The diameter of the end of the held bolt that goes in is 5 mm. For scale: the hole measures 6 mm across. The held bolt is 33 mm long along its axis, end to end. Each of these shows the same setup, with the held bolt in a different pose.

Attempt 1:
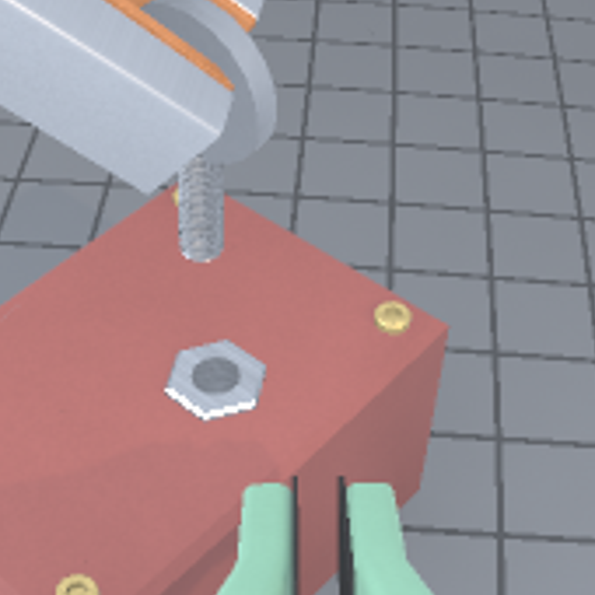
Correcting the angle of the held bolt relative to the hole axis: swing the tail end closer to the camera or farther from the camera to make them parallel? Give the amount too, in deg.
farther, 6 degrees

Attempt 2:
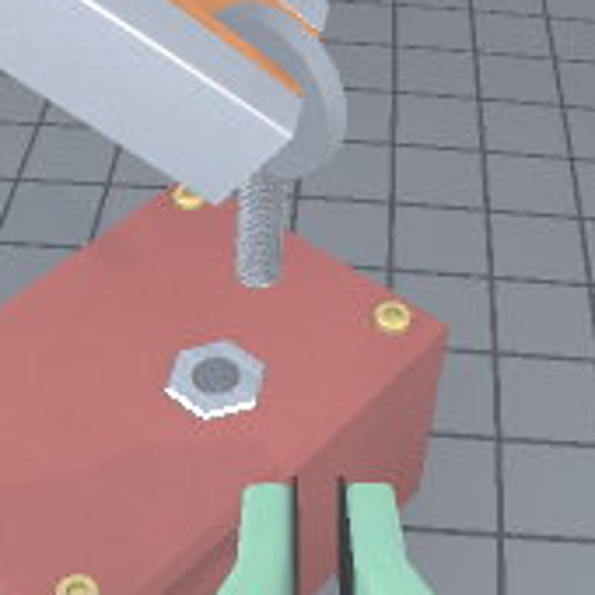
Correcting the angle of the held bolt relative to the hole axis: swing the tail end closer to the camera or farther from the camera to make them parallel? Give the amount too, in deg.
farther, 1 degree

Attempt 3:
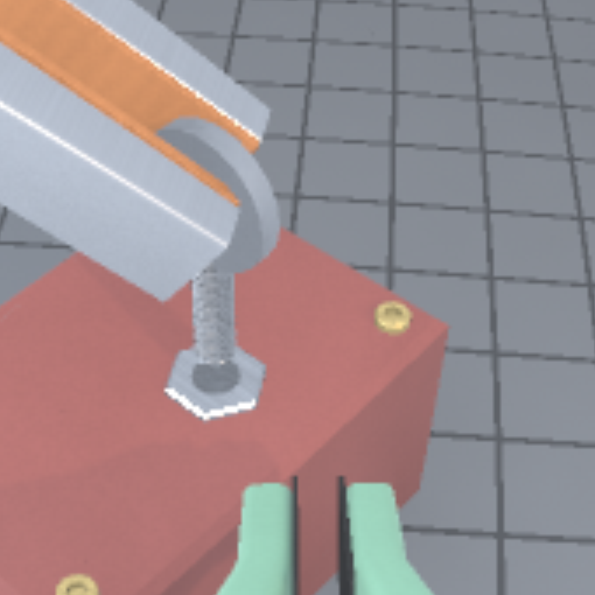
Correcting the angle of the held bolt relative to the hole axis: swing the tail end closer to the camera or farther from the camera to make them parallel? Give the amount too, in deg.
0 degrees

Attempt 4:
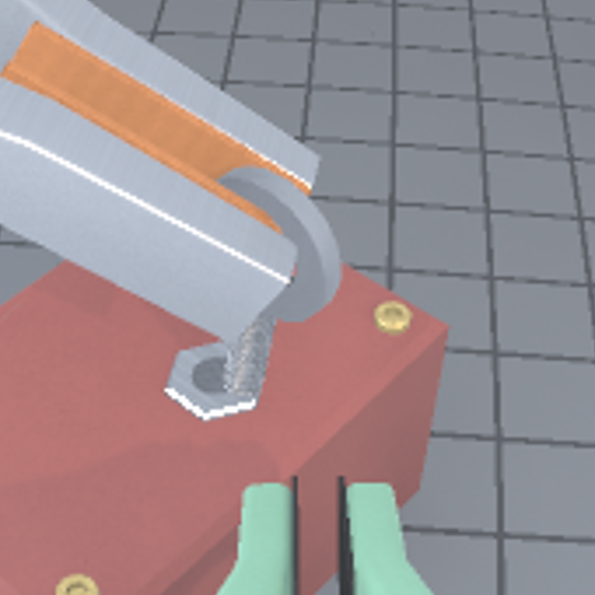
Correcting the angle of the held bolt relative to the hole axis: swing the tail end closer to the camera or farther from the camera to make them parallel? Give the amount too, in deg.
farther, 4 degrees

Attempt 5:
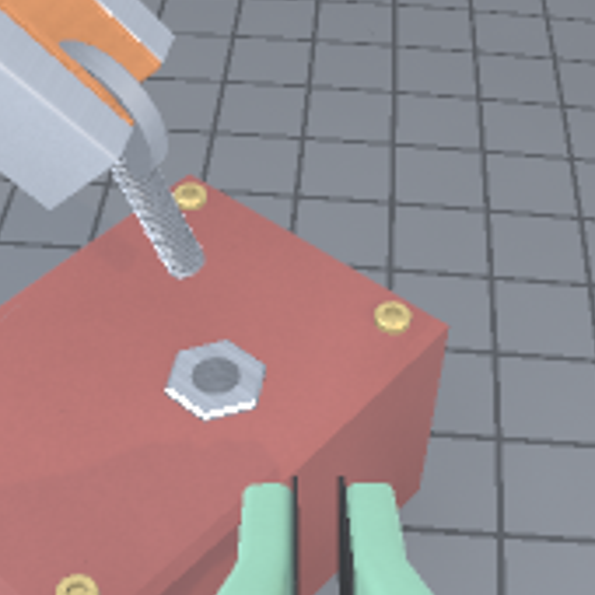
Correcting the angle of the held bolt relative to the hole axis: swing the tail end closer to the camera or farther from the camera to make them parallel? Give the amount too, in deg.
closer, 4 degrees

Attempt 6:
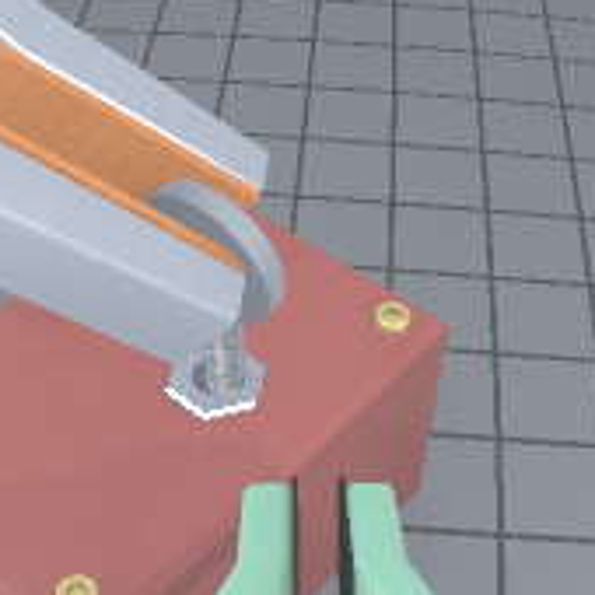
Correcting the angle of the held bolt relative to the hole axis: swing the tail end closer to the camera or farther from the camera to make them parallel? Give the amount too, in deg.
farther, 8 degrees

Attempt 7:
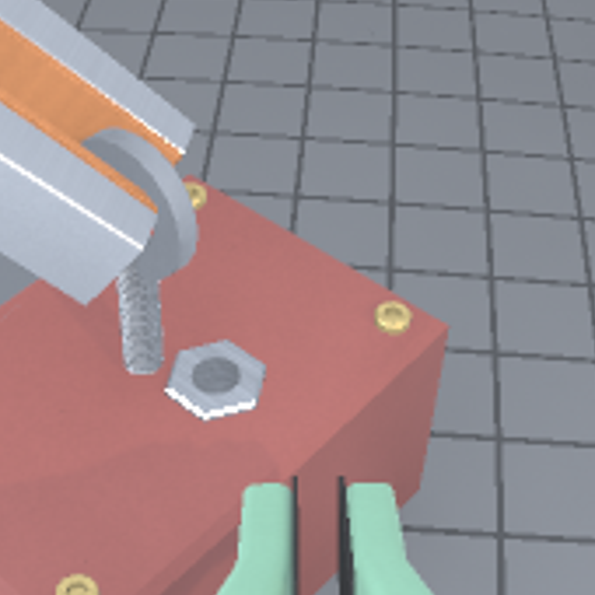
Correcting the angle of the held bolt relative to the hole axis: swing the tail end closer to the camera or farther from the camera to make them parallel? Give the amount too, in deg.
closer, 3 degrees

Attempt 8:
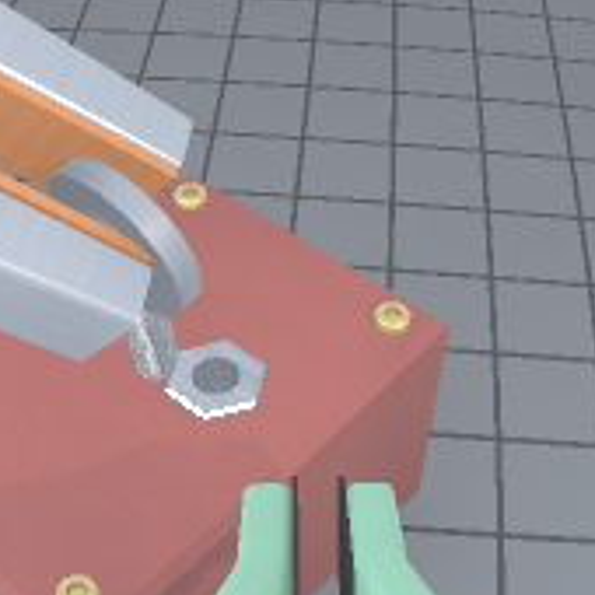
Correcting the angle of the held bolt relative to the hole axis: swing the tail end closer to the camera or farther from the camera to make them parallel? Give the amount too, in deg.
farther, 13 degrees
